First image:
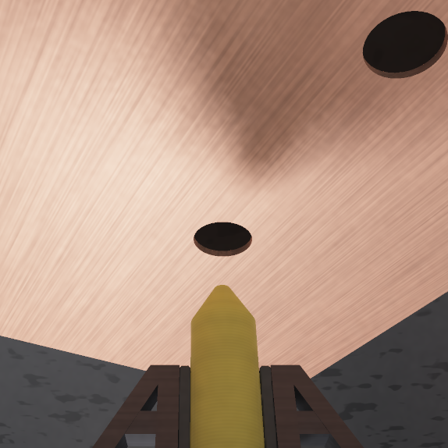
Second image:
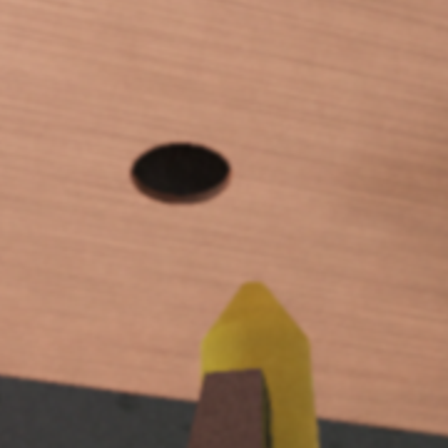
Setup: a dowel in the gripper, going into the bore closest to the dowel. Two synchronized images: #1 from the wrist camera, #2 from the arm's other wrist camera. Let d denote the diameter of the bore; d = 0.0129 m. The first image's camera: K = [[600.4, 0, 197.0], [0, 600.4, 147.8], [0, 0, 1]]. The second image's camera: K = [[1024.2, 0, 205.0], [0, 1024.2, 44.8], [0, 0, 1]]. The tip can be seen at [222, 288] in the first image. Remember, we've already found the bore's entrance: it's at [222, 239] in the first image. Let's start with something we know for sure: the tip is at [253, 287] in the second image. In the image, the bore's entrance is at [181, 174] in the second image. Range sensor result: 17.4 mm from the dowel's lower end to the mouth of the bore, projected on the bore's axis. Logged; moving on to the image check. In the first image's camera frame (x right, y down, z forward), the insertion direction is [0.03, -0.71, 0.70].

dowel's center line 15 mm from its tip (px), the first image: [224, 365]
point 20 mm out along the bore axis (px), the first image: [223, 323]
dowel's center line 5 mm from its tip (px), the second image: [254, 328]
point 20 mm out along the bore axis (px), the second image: [179, 317]
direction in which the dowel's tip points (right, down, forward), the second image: [0.00, -0.72, 0.69]
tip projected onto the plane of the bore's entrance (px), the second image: [247, 164]
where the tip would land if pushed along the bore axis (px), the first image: [221, 216]
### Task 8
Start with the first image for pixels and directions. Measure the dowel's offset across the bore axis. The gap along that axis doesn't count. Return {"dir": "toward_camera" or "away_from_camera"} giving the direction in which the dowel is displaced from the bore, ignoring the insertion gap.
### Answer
{"dir": "toward_camera"}
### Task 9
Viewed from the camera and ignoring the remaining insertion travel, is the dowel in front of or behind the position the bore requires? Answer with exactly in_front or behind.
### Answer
in_front
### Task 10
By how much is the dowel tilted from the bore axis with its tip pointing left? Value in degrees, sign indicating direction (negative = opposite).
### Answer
1
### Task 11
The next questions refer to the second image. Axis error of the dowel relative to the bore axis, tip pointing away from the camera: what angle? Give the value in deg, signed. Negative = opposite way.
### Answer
-2
